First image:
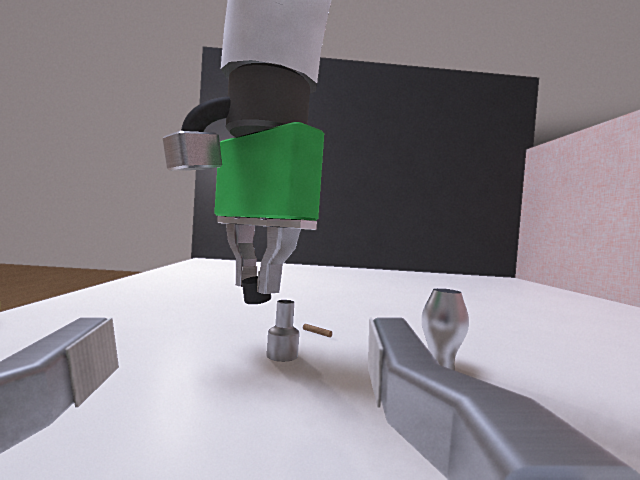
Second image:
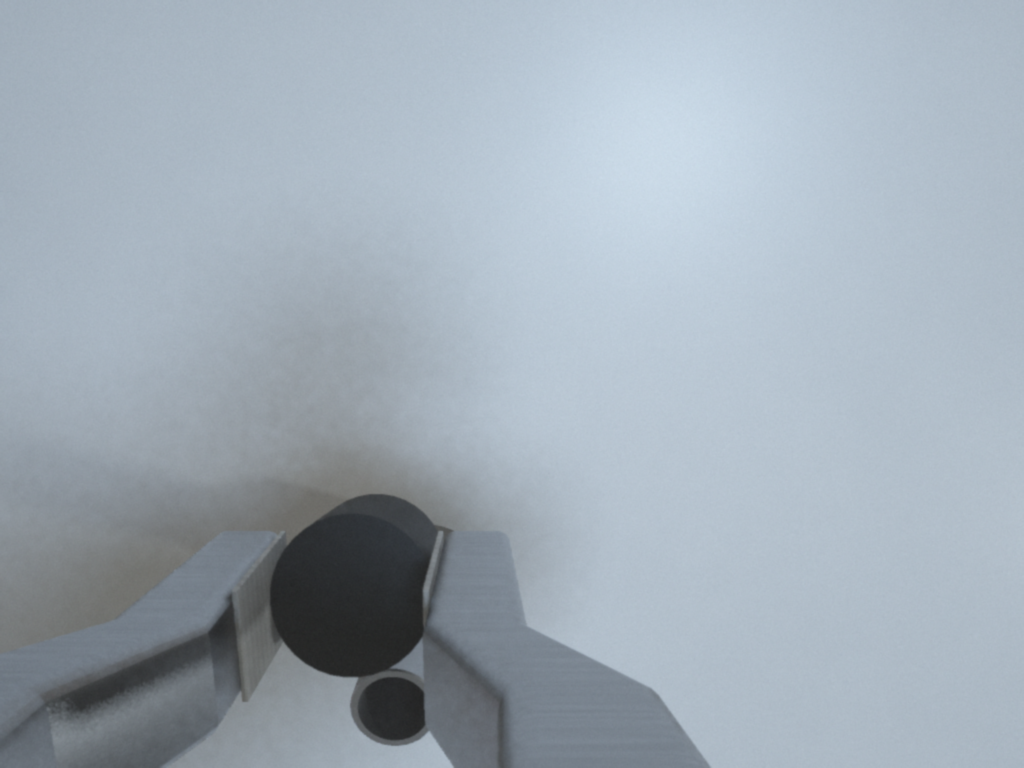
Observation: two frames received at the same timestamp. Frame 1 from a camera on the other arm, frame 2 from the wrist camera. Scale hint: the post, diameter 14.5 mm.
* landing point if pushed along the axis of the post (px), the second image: (382, 548)
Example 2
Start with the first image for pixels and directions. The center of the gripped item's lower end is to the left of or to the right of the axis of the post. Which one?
left
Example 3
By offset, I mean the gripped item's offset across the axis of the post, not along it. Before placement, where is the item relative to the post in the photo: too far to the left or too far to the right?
It's too far to the left.
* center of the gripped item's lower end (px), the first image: (258, 299)
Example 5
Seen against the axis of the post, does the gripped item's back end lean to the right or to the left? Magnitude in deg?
10° left
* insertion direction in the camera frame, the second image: [0.00, -0.19, 0.98]
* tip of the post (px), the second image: (393, 709)
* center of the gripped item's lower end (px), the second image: (376, 561)
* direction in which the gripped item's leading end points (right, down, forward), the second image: [-0.01, 0.01, 1.00]
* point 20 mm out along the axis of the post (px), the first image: (287, 277)
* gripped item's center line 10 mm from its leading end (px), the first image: (256, 287)
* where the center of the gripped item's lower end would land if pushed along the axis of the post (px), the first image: (257, 305)
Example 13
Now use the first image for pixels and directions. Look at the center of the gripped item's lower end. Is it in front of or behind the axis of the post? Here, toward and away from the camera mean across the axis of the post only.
in front
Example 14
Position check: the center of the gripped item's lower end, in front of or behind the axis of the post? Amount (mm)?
18.2 mm in front
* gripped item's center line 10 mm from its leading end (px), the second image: (362, 581)
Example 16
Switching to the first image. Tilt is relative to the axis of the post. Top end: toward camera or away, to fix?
away
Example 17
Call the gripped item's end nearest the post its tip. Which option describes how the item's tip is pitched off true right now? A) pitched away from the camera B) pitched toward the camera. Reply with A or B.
A
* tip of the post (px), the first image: (285, 301)
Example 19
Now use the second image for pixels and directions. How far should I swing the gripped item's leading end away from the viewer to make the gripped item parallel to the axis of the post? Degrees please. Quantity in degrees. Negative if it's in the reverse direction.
-11
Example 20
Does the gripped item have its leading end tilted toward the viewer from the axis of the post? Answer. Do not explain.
no
